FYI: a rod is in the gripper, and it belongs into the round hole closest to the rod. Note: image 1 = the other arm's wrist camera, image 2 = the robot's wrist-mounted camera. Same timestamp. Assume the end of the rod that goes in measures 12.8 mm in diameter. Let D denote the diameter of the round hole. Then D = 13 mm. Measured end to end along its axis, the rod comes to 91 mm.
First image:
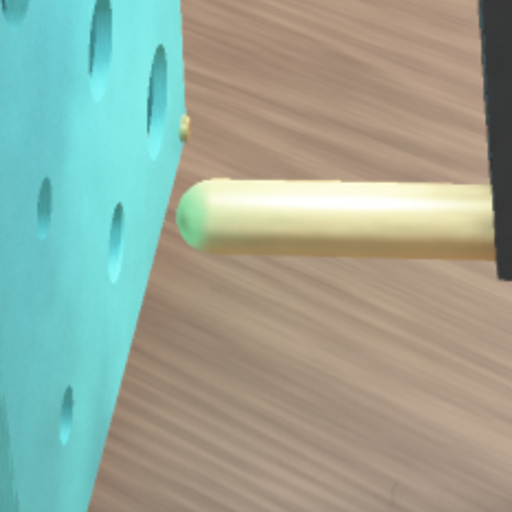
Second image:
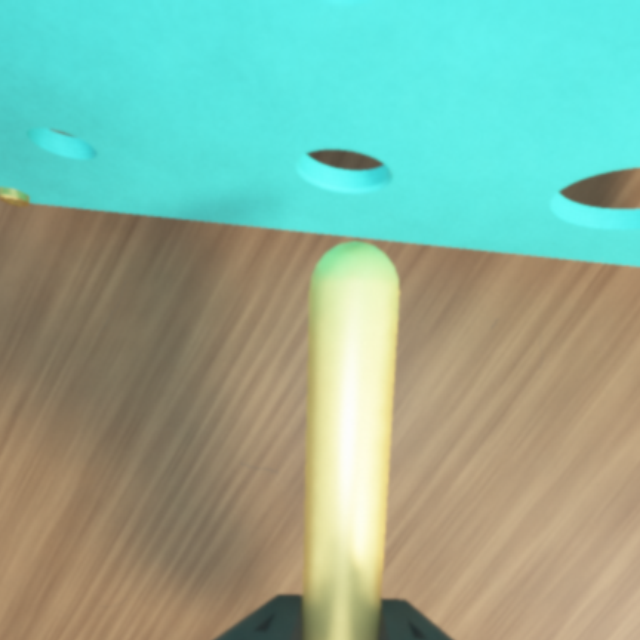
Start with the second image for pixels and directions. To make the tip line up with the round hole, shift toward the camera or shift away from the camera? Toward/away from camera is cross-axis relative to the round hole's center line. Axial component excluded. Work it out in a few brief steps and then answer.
The second image: tip at (355, 244), round hole at (343, 172)
The first image: tip at (177, 216), round hole at (116, 242)
Let g be the gap along the axis, d the offset away from the second image's camera, and s the offset to the right in the second image
s ≈ 2.8 mm
In the second image it looks 8.0 mm out along the axis: 0.93 g + 0.35 d - 0.01 s = 8.0
In the first image it looks -5.3 mm across the axis (down is positive): 0.79 d - 0.62 s = -5.3
Solving: g = 10.3 mm, d = -4.5 mm
=> Away
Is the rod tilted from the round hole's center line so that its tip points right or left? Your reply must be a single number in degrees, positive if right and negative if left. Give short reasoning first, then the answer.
Tip at (355, 244)
50 mm back along its center line: (342, 583)
If it were straight, that would be at (318, 580)
The difference has a component of 24.0 px right
At about 6.14 px/mm, that's 24.0 / 6.14 = 3.9 mm
Its tail end leans asin(3.9 / 50) = 4° that way, so its tip points left
=> -4
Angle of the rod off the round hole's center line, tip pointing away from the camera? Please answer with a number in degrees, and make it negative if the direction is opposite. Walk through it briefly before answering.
If it were straight, the rod would be seen about 75° from end-on
It's seen about 75° from end-on
Its tail end leans 75 - 75 = 0°
=> 0
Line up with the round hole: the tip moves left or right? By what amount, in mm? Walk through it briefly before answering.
Tip at (355, 244), round hole at (343, 172)
Gap along the axis ≈ 10.3 mm
Pushed straight in, it lands at (365, 160)
Its miss has a component of 19.9 px right
Scale that way ≈ 7.18 px/mm
Offset = 19.9 / 7.18 = 2.8 mm
=> Left, 2.8 mm
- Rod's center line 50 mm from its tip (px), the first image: (473, 222)
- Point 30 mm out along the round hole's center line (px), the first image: (290, 256)
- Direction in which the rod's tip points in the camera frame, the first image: [-0.99, -0.02, 0.11]
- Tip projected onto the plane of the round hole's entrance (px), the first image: (118, 211)
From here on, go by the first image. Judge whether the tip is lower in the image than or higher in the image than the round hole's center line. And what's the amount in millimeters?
Higher, 5.3 mm
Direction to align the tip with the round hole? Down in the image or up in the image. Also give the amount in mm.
Down, 5.3 mm
